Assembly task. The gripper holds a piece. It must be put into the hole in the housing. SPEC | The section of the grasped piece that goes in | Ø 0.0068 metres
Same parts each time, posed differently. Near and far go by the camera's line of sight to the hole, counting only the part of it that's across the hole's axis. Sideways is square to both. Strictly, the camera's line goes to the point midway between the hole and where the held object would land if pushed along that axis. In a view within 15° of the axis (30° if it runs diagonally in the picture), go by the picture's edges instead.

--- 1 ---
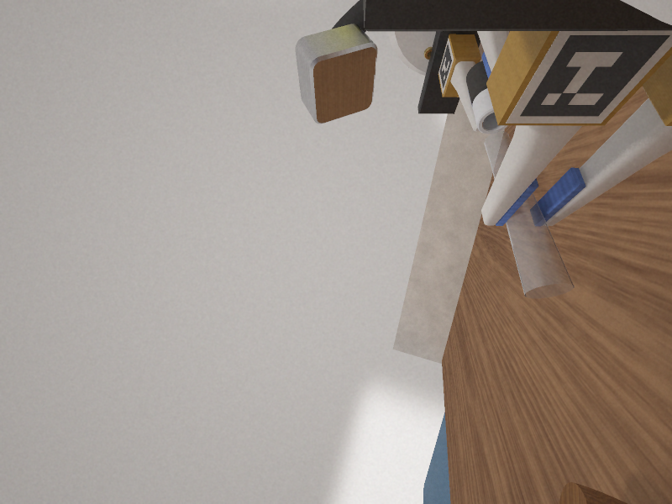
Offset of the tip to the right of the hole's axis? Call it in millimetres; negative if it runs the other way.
-1
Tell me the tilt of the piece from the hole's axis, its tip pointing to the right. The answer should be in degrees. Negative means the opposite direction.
-2
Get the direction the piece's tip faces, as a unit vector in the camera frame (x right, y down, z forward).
[-0.02, -0.89, 0.46]

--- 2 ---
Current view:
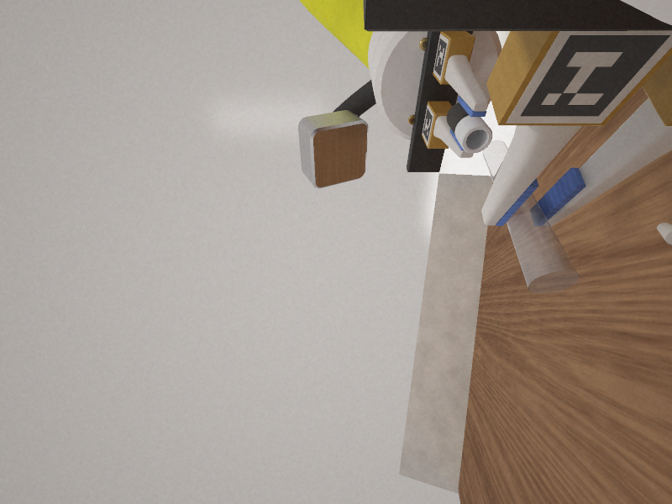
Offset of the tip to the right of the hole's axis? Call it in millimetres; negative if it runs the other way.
2
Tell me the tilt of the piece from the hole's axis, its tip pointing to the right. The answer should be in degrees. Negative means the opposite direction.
7
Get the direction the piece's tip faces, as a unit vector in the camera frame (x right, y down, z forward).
[0.02, -0.81, 0.59]

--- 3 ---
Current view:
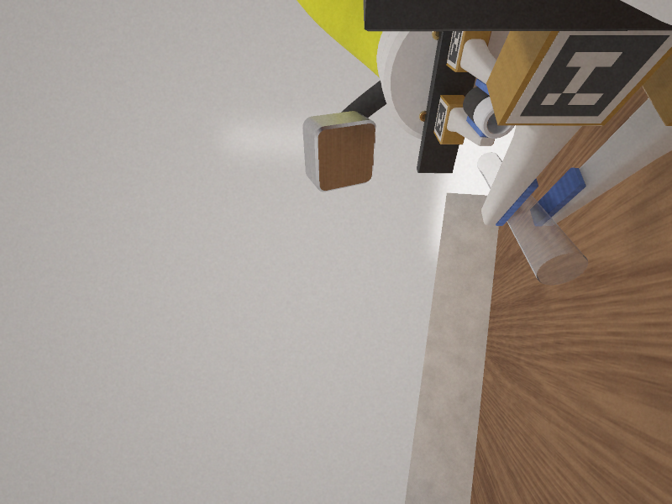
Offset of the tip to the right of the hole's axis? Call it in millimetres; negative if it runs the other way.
-1
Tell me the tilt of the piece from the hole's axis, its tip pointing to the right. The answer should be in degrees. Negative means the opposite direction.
-2
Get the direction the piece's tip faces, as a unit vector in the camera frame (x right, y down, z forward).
[0.02, -0.69, 0.73]

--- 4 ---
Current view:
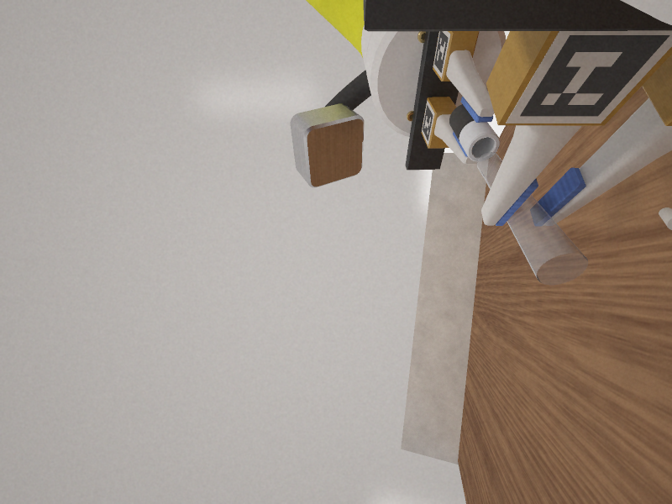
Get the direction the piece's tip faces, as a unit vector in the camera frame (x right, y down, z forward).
[0.02, -0.69, 0.73]
